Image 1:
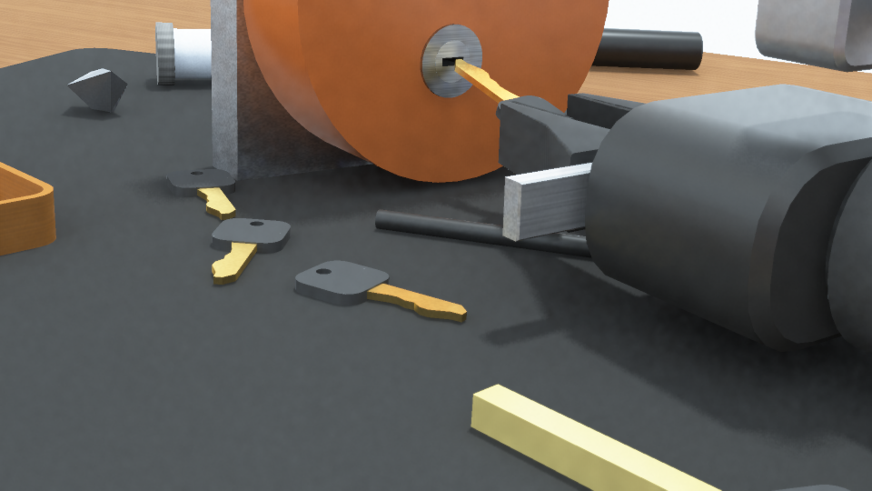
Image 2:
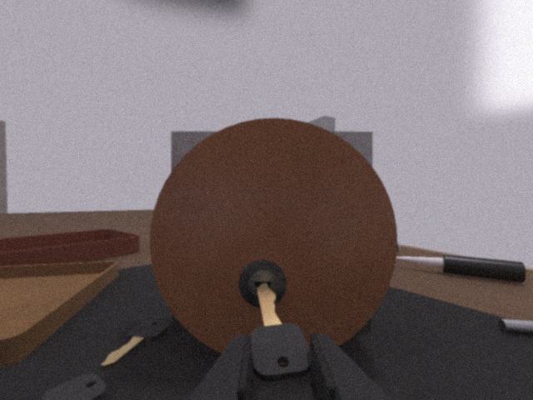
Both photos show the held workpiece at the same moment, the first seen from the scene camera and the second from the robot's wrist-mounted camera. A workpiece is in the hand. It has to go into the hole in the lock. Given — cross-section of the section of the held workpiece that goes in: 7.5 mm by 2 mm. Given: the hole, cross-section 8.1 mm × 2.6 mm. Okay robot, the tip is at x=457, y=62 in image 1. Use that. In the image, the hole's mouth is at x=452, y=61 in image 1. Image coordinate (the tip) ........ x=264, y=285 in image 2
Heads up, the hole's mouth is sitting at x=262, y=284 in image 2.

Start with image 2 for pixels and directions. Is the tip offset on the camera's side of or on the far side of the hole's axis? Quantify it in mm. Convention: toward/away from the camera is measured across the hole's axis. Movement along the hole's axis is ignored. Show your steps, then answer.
Image 2: tip at x=264, y=285, hole at x=262, y=284
Image 1: tip at x=457, y=62, hole at x=452, y=61
Let g be the gap along the axis, d the offset away from image 2's camera, and s the offset to the right in image 2
s ≈ 0.8 mm
In image 2 it looks 0.4 mm out along the axis: 0.32 g + 0.95 d - 0.01 s = 0.4
In image 1 it looks 1.5 mm out along the axis: 0.6 g + 0.22 d + 0.77 s = 1.5
Solving: g = 1.5 mm, d = -0.1 mm
Final answer: camera's side, 0.1 mm

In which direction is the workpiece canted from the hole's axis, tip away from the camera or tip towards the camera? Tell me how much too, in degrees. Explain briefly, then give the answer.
Tip at x=264, y=285
30 mm back along its center line: x=276, y=336
If it were straight, that would be at x=264, y=313
The difference has a component of 25.3 px away from the camera
At about 2.69 px/mm, that's 25.3 / 2.69 = 9.4 mm
Its rear end leans asin(9.4 / 30) = 18° that way, so its tip points towards the camera
Final answer: towards, 18 degrees

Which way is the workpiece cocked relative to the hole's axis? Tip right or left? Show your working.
Tip at x=264, y=285
30 mm back along its center line: x=276, y=336
If it were straight, that would be at x=264, y=313
The difference has a component of 13.0 px right
At about 2.72 px/mm, that's 13.0 / 2.72 = 4.8 mm
Its rear end leans asin(4.8 / 30) = 9° that way, so its tip points left
Final answer: left
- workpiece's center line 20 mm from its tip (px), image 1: x=500, y=93
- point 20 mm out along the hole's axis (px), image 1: x=490, y=73
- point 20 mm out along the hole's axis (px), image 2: x=262, y=300
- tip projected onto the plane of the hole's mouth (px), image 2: x=264, y=284
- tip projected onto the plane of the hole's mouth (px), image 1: x=455, y=61

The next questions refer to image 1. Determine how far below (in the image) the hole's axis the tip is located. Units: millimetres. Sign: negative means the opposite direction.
-0.3

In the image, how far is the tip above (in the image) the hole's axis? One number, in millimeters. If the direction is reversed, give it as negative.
0.3
